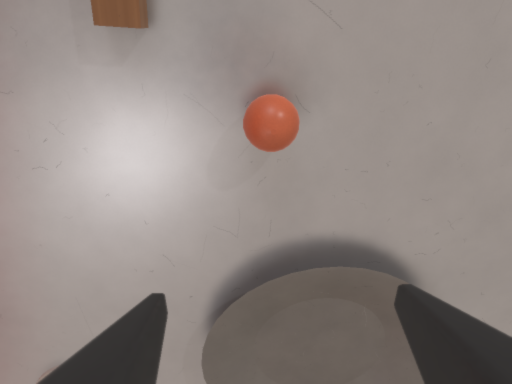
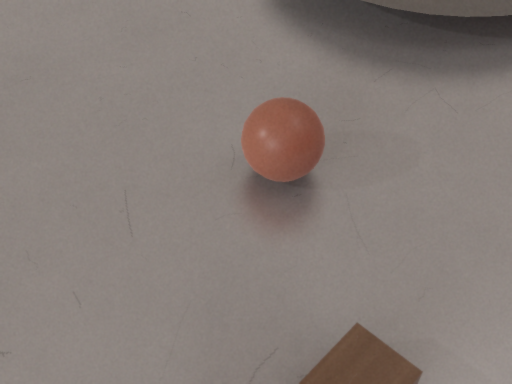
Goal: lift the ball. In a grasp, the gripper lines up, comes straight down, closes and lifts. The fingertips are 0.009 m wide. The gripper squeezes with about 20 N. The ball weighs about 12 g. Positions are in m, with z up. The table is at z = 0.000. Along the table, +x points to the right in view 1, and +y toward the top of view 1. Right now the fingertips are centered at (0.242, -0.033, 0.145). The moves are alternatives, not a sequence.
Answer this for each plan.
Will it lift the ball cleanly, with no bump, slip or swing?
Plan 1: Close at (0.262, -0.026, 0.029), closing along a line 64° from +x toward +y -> No
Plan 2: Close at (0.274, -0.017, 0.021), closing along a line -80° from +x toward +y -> No
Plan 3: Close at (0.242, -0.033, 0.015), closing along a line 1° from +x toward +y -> No
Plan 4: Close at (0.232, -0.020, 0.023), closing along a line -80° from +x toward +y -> No
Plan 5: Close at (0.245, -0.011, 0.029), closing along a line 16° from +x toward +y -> No
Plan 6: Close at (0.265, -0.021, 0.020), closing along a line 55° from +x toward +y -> No
